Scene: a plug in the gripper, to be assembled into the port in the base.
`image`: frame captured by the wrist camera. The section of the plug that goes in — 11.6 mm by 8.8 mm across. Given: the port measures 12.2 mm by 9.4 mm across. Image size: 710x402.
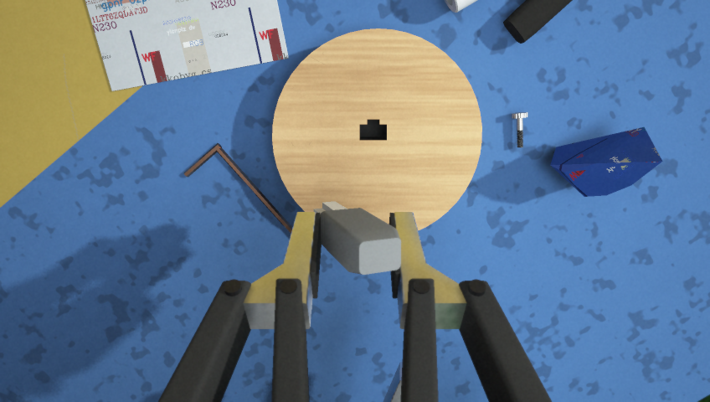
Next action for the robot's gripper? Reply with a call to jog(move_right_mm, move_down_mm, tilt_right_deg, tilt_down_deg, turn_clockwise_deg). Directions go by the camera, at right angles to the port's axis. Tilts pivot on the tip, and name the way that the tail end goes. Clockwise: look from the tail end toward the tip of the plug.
jog(17.9, -27.0, -21, 1, 0)
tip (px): [328, 216]
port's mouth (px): [373, 132]
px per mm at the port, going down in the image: 2.2
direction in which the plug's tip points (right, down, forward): [-0.35, -0.20, 0.91]
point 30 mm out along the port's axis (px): [376, 139]
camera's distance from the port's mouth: 20.6 cm
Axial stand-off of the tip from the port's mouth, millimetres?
Unclear from nearly end-on: roughly 25 to 47 mm. A side view would settle it.
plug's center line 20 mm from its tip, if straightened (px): [325, 232]
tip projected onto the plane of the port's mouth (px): [334, 191]
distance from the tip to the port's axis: 32 mm
